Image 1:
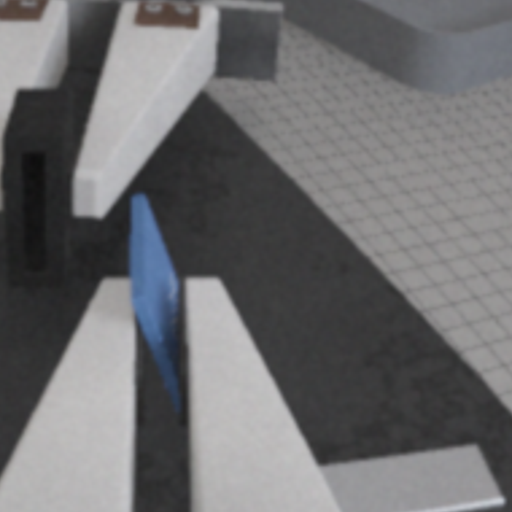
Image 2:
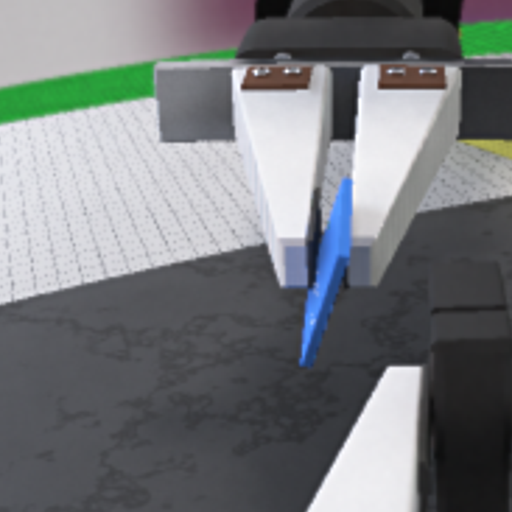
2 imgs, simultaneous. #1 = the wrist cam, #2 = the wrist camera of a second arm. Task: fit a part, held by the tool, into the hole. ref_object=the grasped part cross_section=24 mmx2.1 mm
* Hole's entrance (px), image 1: [34, 214]
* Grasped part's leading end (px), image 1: [159, 251]
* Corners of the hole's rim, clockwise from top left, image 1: [21, 153], [43, 153], [47, 272], [25, 272]
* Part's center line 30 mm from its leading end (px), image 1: [162, 352]
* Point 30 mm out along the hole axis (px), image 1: [16, 306]
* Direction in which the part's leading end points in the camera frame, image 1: [0.00, -0.60, 0.80]
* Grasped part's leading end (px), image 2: [324, 313]
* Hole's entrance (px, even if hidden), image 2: [464, 350]
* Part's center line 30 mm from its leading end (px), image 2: [330, 234]
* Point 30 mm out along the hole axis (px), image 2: [454, 264]
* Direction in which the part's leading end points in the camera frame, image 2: [0.08, 0.62, -0.78]
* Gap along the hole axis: 12.6 mm
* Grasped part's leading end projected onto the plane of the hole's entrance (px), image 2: [320, 353]
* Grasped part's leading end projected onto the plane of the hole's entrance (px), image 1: [159, 215]

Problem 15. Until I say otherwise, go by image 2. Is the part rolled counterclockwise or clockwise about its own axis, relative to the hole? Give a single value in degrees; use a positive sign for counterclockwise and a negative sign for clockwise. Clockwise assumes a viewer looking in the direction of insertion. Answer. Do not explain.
20

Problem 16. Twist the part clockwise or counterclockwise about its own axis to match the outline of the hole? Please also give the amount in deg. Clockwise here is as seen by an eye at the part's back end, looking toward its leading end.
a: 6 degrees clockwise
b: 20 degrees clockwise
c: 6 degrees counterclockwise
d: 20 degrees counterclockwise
b

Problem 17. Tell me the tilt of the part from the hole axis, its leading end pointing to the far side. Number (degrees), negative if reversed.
1

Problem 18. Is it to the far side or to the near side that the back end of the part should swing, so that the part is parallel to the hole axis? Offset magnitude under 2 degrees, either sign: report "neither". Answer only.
neither

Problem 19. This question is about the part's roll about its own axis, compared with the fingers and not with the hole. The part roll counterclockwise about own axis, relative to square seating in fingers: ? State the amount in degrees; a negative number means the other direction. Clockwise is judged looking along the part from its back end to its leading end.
18

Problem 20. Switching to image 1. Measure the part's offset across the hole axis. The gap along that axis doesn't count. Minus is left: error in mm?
23.5 mm

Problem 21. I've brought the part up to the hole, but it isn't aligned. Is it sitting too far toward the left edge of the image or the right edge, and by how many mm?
The right edge, 23.5 mm

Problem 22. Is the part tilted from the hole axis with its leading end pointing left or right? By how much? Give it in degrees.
Left, 1 degree
